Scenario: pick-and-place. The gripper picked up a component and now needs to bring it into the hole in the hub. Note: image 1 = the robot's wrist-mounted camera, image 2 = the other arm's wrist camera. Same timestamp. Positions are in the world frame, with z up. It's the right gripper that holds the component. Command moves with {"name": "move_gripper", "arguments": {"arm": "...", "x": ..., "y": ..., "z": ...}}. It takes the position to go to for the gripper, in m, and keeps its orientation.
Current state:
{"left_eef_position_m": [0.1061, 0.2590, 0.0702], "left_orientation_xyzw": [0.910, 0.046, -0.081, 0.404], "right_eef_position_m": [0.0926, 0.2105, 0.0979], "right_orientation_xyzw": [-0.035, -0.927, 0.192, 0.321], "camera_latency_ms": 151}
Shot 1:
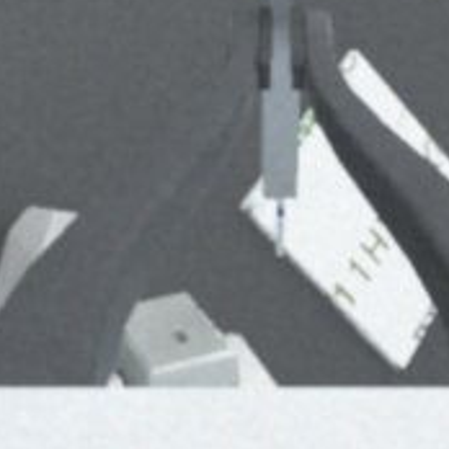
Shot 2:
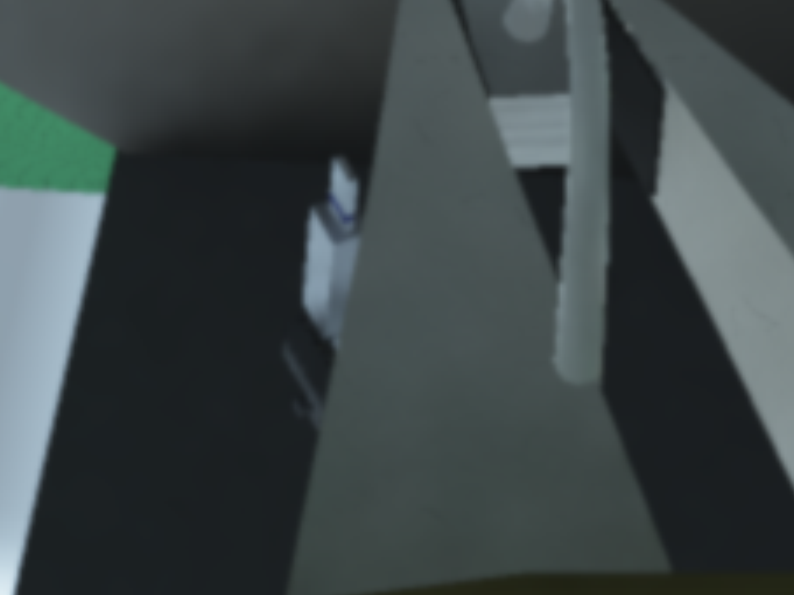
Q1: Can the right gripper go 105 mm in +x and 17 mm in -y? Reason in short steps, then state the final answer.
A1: Now at [0.0926, 0.2105, 0.0979]
Move by [0.1050, -0.0170, 0.0000]
x: 0.0926 + 0.1050 = 0.1976
y: 0.2105 - 0.0170 = 0.1935
z: 0.0979 + 0.0000 = 0.0979
So: {"name": "move_gripper", "arguments": {"arm": "right", "x": 0.1976, "y": 0.1935, "z": 0.0979}}

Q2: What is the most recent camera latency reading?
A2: 151 ms
